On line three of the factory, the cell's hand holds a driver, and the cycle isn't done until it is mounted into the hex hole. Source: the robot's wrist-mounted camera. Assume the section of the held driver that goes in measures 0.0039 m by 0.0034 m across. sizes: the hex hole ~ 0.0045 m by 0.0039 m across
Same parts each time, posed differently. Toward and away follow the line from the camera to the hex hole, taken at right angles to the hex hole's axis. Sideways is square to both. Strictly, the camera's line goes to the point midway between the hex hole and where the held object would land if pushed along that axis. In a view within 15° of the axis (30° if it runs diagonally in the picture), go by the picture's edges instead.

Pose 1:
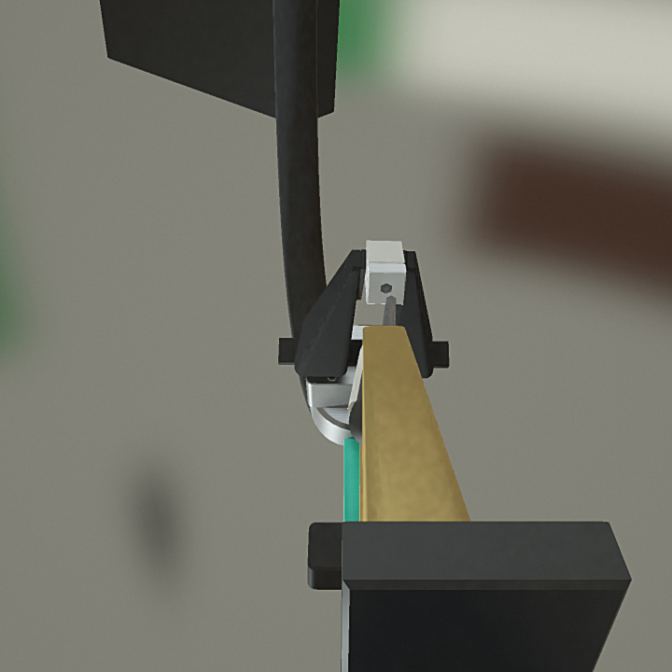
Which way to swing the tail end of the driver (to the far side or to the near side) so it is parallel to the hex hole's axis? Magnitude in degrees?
19° to the far side
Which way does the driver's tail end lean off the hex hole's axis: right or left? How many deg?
3° left
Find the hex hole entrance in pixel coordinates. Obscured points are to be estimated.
[386, 288]
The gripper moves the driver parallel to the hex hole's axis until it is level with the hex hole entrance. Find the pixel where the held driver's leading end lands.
[389, 288]

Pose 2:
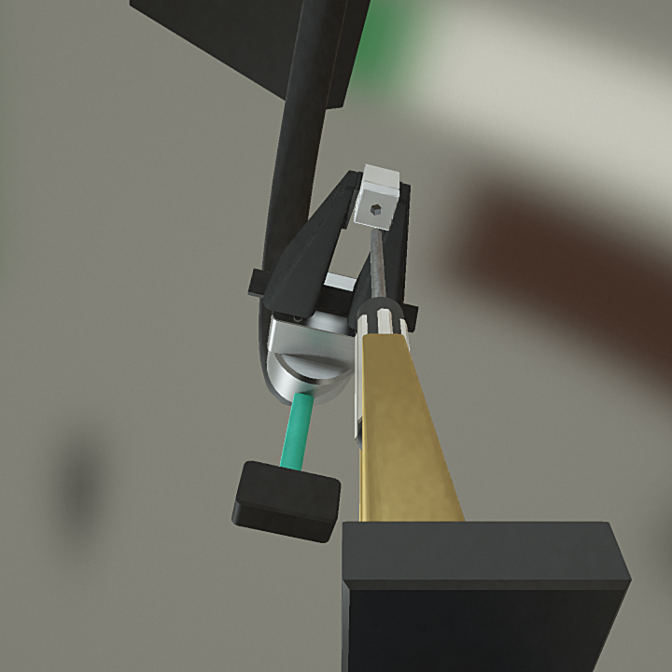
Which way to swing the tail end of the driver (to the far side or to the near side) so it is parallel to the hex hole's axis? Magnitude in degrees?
1° to the far side
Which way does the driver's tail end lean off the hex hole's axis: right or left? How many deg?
3° right
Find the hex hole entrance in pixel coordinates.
[376, 209]
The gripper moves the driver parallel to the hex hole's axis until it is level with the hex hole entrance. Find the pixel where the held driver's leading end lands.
[377, 206]

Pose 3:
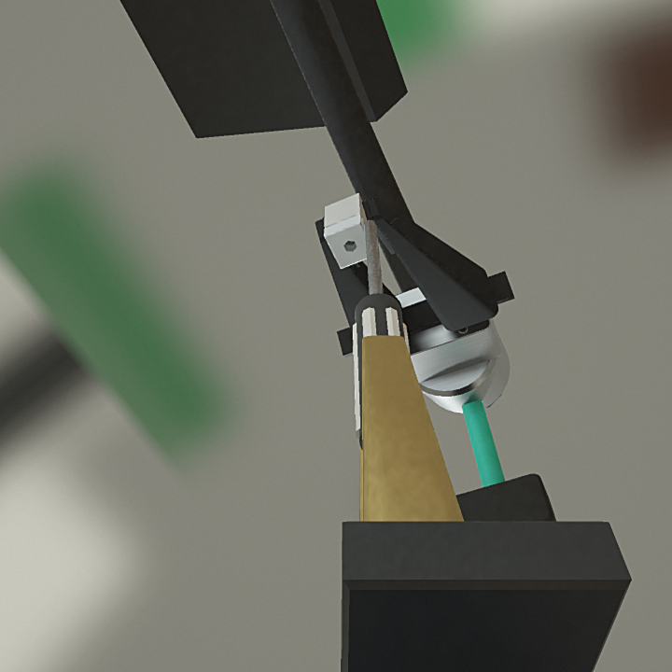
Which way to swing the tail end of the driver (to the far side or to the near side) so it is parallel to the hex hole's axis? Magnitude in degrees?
0°
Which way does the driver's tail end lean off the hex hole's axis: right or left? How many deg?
0°
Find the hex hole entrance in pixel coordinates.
[350, 246]
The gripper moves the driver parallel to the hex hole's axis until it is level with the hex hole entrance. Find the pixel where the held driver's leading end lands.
[370, 224]

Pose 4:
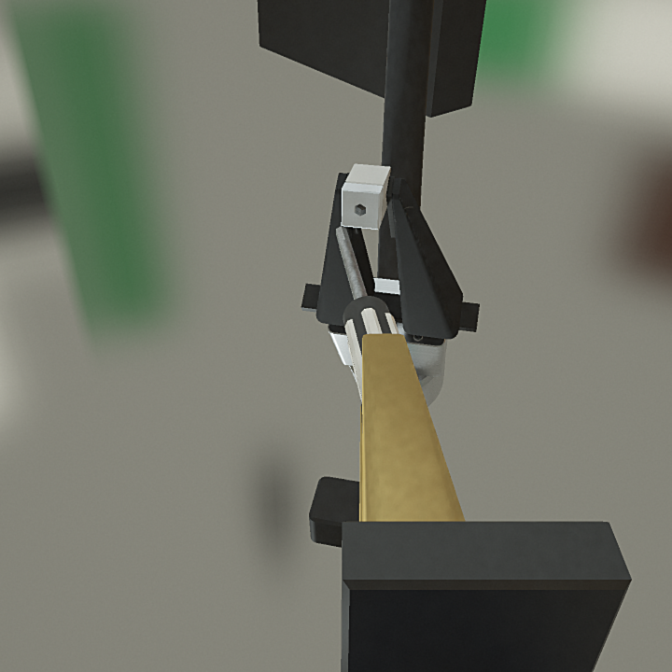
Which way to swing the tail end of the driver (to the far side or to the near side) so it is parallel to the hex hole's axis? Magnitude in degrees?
9° to the far side
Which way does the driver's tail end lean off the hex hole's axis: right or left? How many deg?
18° right
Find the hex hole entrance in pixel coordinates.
[360, 210]
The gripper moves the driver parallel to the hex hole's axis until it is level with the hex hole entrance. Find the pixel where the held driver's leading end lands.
[348, 215]
